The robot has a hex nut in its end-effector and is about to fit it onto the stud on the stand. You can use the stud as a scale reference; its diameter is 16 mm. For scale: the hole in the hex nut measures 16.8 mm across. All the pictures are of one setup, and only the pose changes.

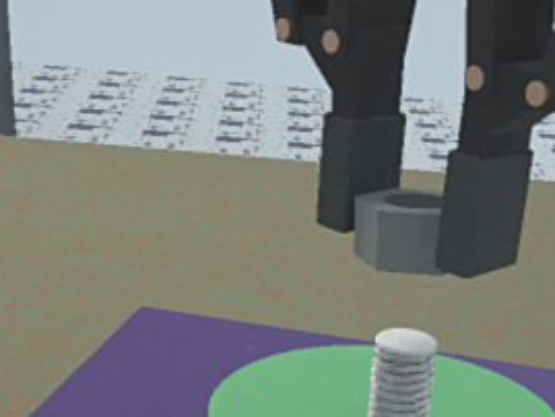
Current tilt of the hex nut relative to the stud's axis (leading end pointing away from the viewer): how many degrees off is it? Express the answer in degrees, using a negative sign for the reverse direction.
-3

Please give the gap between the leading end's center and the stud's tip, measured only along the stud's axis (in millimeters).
22 mm

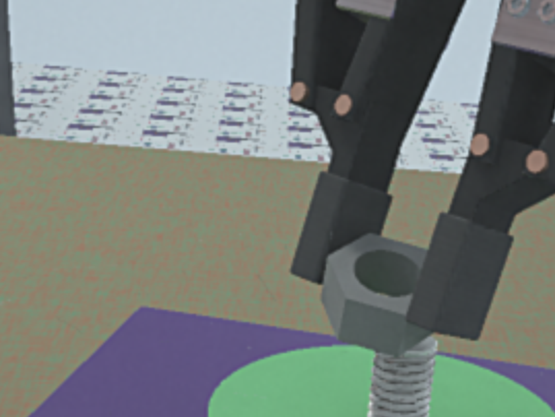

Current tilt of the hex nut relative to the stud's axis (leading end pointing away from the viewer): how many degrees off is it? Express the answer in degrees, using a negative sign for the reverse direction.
20

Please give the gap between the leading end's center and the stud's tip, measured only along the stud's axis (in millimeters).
5 mm

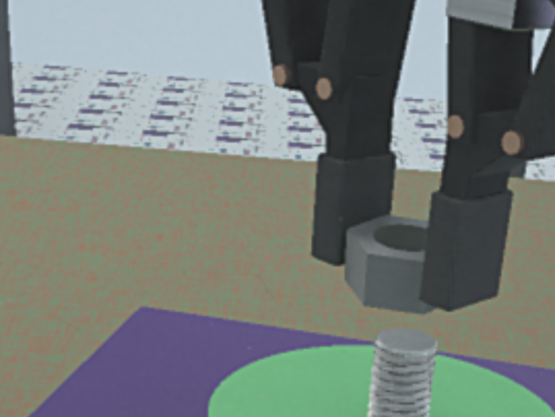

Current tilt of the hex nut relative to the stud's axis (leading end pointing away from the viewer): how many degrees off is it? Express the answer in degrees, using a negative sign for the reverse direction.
5

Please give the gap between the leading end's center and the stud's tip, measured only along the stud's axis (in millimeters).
10 mm

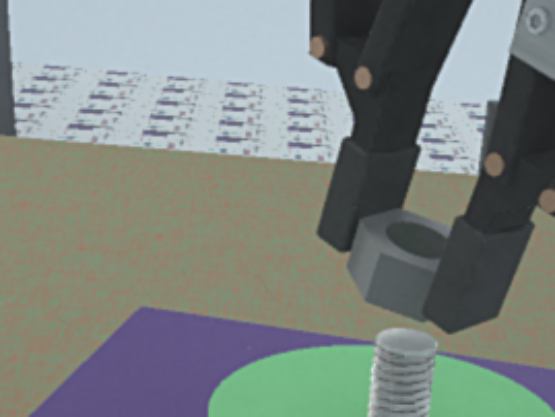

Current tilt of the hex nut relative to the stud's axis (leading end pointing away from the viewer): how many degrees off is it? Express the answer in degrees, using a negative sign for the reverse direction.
9

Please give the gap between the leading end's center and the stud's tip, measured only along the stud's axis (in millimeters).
12 mm

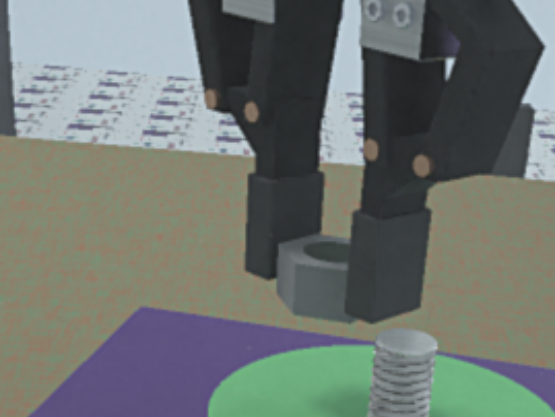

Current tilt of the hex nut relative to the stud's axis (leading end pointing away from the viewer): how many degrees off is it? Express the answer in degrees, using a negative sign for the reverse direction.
0

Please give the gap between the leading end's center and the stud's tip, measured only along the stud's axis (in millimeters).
1 mm

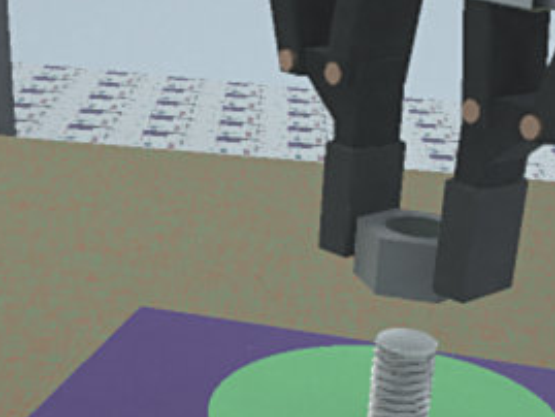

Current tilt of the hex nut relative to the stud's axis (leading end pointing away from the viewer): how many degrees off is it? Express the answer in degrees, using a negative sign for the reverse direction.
0

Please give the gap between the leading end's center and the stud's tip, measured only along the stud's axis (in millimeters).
15 mm

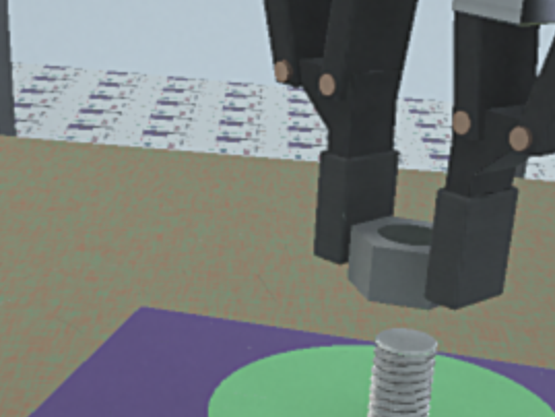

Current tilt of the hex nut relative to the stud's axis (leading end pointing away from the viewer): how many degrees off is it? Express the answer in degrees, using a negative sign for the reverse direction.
0

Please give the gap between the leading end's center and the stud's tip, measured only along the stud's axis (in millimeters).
12 mm

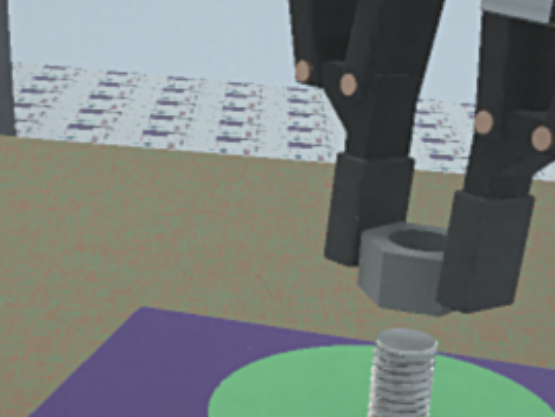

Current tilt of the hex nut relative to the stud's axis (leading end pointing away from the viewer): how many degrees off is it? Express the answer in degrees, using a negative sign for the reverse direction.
0

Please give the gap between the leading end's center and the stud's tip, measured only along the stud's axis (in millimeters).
11 mm
